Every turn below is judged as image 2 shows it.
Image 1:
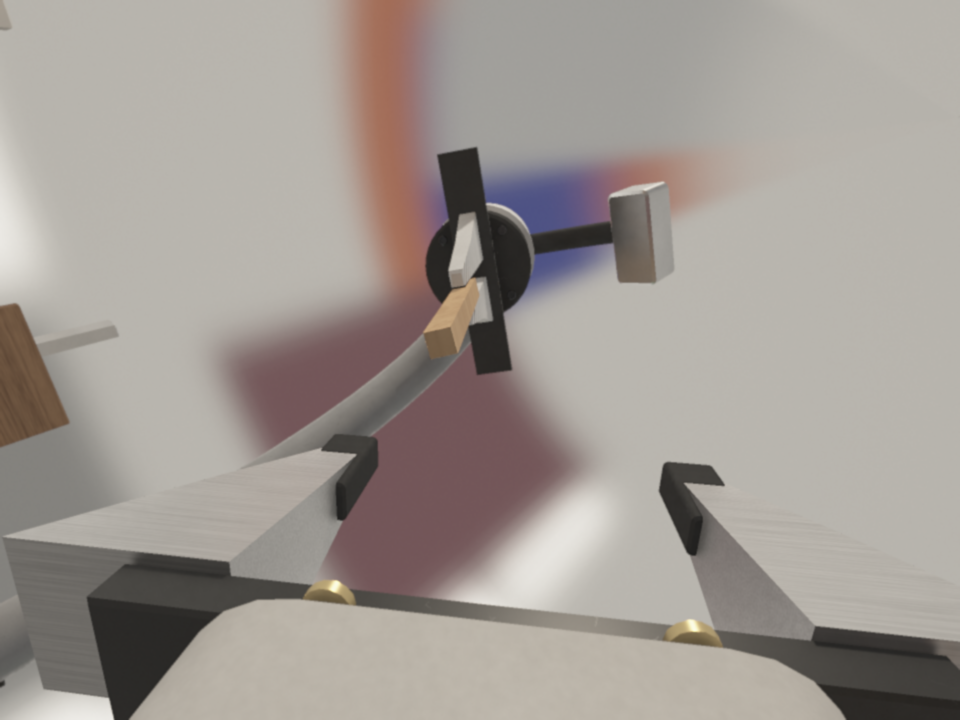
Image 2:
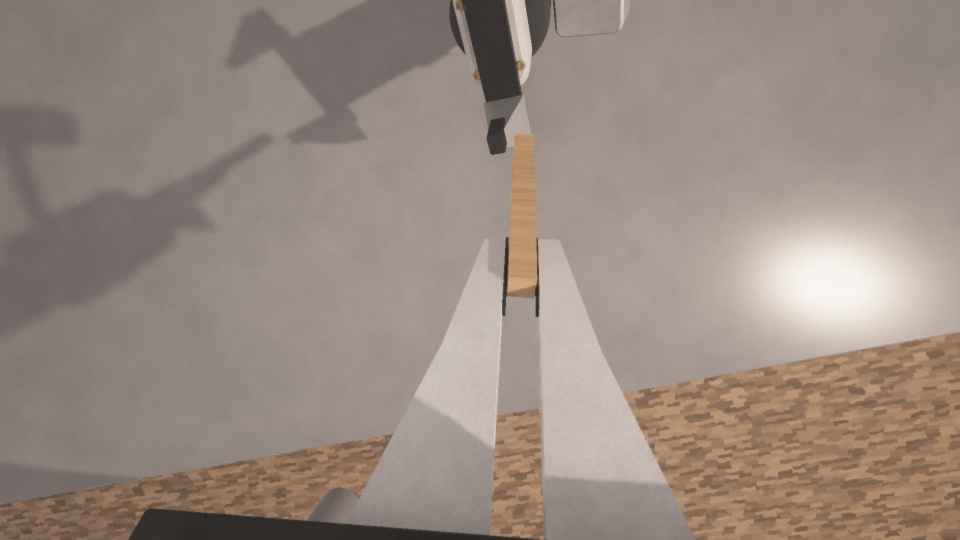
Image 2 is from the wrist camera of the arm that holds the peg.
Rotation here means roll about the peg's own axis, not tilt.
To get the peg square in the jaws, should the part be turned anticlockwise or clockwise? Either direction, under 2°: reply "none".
Anticlockwise
